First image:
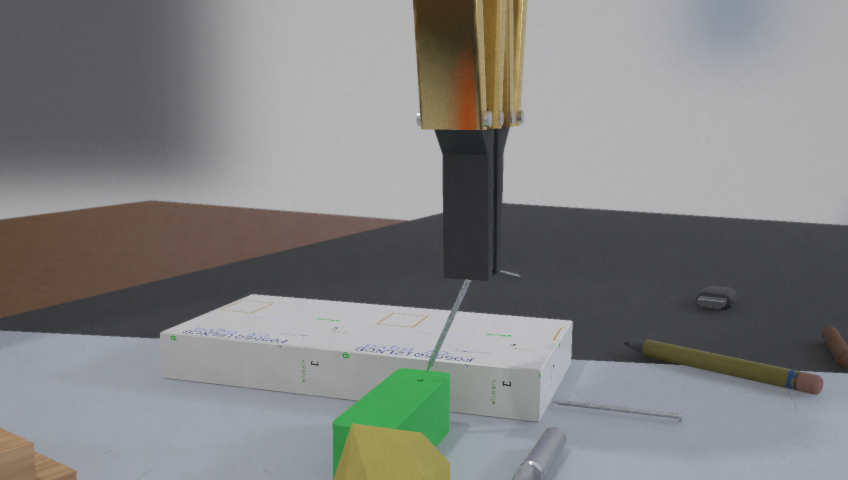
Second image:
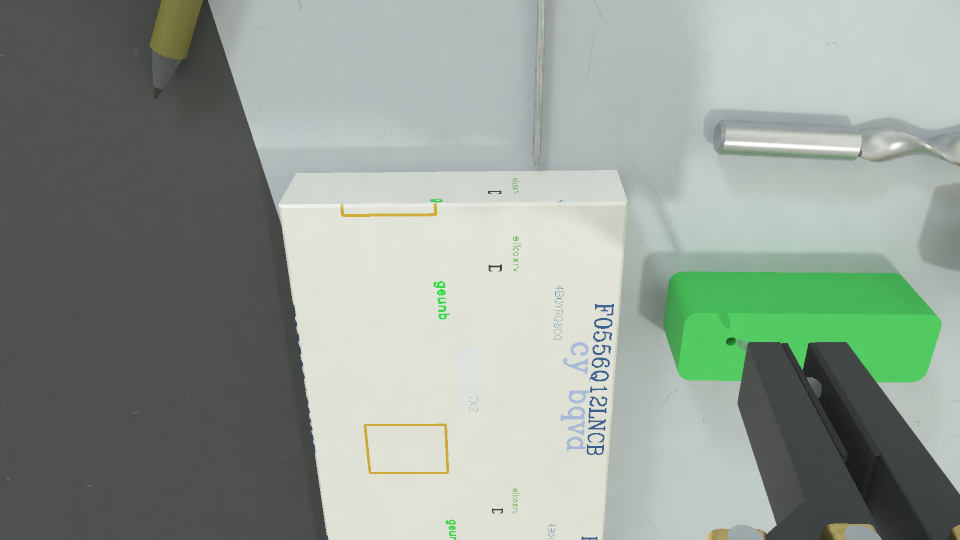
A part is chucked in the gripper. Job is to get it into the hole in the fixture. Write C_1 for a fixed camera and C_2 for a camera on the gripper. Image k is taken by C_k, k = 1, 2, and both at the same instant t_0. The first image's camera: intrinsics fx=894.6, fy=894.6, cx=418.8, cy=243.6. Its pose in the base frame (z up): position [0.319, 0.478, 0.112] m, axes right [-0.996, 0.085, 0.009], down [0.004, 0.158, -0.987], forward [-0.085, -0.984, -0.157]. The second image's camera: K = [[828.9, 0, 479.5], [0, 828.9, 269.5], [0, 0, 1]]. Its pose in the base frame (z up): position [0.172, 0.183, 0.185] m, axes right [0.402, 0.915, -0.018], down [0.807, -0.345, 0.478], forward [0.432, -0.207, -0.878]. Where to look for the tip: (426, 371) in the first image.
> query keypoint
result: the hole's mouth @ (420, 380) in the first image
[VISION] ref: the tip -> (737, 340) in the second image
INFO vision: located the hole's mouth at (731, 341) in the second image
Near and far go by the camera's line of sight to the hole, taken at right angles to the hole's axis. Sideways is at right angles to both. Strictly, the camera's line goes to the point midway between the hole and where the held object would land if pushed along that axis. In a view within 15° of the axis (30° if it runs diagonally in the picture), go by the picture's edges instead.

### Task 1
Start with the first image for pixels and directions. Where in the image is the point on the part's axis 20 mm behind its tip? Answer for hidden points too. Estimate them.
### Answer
(450, 319)
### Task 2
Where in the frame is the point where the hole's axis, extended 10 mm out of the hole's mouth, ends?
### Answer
(420, 351)
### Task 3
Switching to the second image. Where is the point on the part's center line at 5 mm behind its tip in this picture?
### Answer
(743, 344)
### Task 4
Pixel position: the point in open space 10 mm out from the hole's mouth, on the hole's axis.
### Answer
(742, 366)
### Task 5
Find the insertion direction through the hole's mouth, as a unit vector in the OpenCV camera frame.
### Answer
[0.02, -0.48, 0.88]
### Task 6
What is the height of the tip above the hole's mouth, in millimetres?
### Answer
3
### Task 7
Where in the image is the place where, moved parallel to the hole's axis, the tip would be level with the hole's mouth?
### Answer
(733, 332)
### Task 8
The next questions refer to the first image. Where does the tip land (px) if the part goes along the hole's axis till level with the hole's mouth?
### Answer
(426, 381)
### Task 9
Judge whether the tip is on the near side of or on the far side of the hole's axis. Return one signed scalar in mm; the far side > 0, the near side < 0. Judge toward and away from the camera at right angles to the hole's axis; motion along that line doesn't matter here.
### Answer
-1
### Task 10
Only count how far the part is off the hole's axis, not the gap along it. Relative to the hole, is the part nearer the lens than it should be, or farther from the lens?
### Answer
Nearer
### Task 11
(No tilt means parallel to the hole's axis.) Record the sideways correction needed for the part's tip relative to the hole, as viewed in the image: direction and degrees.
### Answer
Right, 22°
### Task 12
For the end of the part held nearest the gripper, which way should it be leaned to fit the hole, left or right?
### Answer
left
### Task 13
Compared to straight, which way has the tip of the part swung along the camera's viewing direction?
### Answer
Away from the camera
